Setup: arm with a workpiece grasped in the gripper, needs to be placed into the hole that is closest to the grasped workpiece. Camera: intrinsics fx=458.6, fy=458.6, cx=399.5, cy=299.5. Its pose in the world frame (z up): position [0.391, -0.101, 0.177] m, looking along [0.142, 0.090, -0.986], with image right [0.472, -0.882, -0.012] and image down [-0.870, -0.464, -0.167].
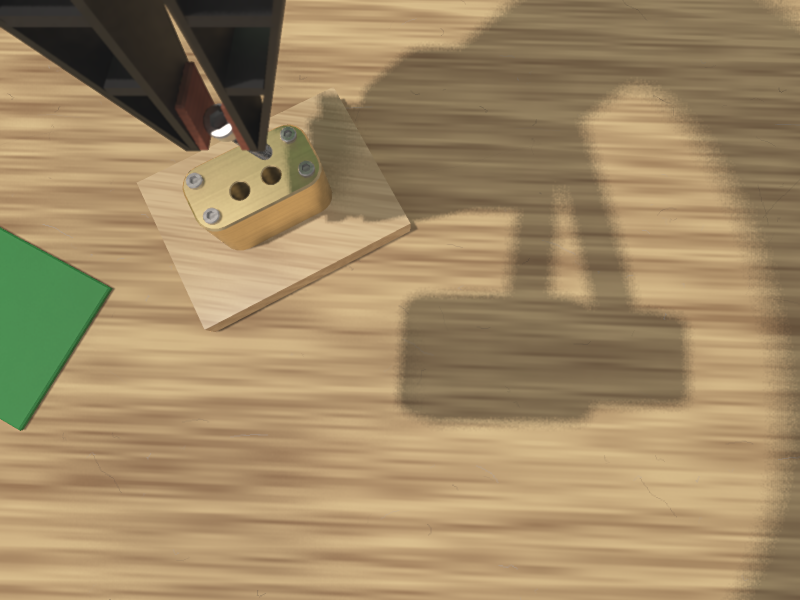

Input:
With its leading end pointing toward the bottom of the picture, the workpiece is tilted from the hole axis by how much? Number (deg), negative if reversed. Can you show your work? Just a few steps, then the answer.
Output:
Leading end at (264, 152)
30 mm back along its center line: (223, 124)
If it were straight, that would be at (226, 90)
The difference has a component of 31.3 px toward the bottom of the picture
At about 3.91 px/mm, that's 31.3 / 3.91 = 8.0 mm
Its top leans asin(8.0 / 30) = 15° that way, so its leading end points toward the top of the picture
Answer: -15
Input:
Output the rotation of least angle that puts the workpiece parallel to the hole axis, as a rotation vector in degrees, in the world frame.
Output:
[-6, 14, 0]
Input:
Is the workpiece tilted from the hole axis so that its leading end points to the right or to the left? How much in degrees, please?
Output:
1° right
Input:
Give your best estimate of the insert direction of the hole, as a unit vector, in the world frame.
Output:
[0.00, 0.00, -1.00]
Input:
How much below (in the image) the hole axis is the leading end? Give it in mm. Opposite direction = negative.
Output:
0.4
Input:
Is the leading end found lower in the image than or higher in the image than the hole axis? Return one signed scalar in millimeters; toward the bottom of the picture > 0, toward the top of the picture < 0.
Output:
0.4
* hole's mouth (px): (271, 175)
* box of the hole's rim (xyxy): [261, 165, 280, 184]
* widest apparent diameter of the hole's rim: 20 px
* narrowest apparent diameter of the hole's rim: 18 px
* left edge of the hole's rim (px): (261, 175)
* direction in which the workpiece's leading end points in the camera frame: [0.03, -0.10, 0.99]
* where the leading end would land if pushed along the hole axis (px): (279, 176)
